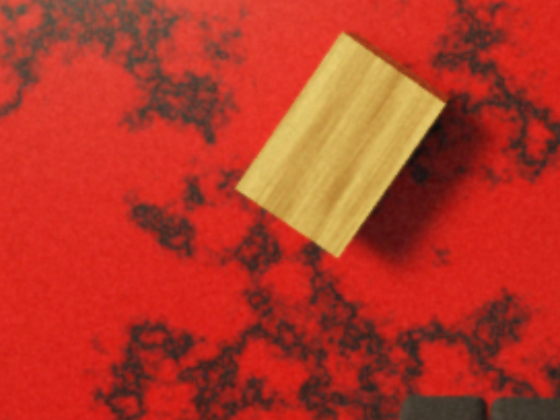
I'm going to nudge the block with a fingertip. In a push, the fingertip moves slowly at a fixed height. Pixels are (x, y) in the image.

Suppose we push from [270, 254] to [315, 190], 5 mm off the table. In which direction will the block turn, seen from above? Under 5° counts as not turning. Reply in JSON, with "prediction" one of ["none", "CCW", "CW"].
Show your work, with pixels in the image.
In the image, it goes mostly up.
The center of mass is at [347, 141]. Projected to the push's height, it's at [351, 137].
The push's line passes through the center of mass.
Pushing up, through the center of mass, slides it with almost no turn.
Answer: {"prediction": "none"}
